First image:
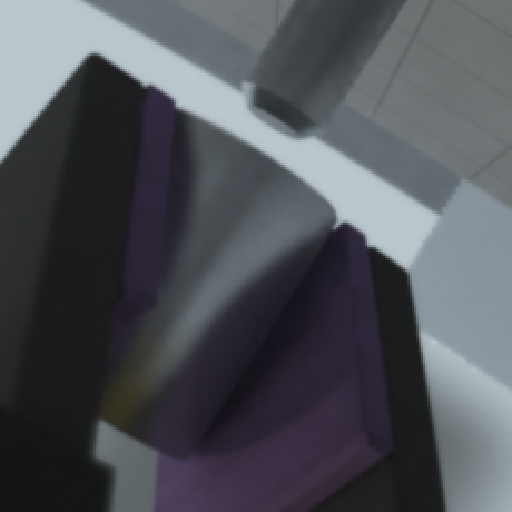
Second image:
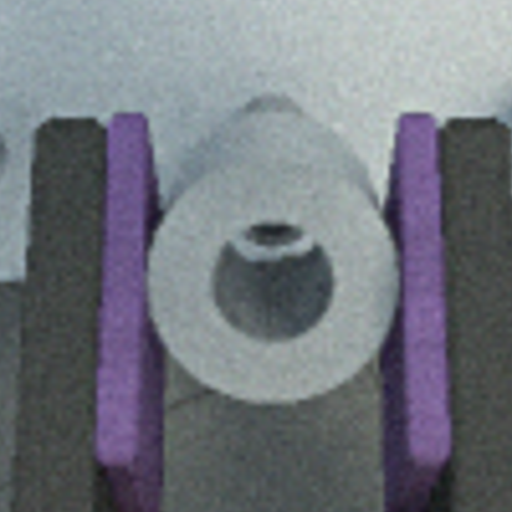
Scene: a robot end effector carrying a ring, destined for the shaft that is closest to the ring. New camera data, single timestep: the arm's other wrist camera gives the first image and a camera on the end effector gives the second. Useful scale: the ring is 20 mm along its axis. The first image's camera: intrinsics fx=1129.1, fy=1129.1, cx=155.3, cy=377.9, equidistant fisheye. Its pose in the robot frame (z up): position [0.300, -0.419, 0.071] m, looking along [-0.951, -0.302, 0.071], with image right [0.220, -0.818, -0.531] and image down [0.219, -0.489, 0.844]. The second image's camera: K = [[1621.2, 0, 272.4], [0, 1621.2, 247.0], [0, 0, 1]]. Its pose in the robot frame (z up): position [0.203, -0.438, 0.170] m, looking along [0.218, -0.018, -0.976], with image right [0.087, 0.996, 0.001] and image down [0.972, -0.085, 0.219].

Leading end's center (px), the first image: x=249, y=160
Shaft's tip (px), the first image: x=273, y=122
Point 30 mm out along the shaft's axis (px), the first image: x=41, y=491
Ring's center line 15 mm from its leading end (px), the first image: x=132, y=346
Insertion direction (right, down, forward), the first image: [0.53, -0.84, -0.07]
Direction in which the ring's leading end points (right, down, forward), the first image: [0.53, -0.84, -0.07]
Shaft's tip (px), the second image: x=272, y=205
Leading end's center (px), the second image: x=272, y=214
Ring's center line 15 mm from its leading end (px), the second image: x=272, y=264
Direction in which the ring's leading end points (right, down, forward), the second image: [0.00, -0.22, 0.98]
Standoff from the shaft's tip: 3.1 mm
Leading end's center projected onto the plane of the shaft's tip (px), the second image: x=272, y=206
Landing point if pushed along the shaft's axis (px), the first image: x=273, y=122
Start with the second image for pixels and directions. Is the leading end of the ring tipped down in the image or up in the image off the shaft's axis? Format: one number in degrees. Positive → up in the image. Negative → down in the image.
0
